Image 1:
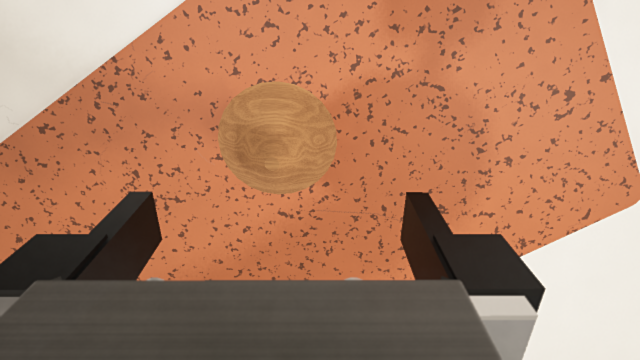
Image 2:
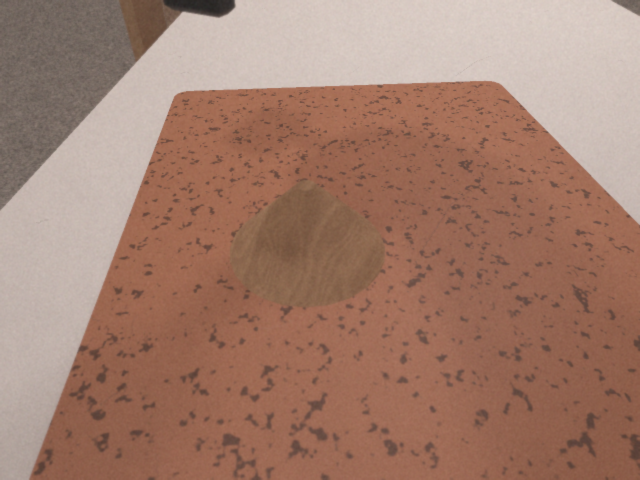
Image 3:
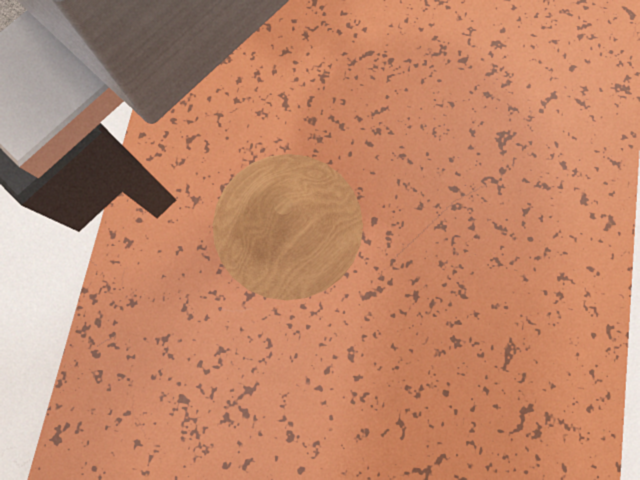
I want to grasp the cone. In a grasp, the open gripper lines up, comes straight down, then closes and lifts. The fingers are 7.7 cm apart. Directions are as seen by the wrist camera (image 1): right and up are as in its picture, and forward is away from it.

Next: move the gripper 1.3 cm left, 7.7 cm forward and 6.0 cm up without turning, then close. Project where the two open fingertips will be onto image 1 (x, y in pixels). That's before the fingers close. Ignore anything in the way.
[197, 85] and [344, 86]

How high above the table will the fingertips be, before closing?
0.6 cm

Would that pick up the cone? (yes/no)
no

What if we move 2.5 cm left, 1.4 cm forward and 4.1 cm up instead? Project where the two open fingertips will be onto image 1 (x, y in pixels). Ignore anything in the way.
[105, 93] and [323, 95]

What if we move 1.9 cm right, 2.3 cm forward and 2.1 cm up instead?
[236, 152] and [438, 153]
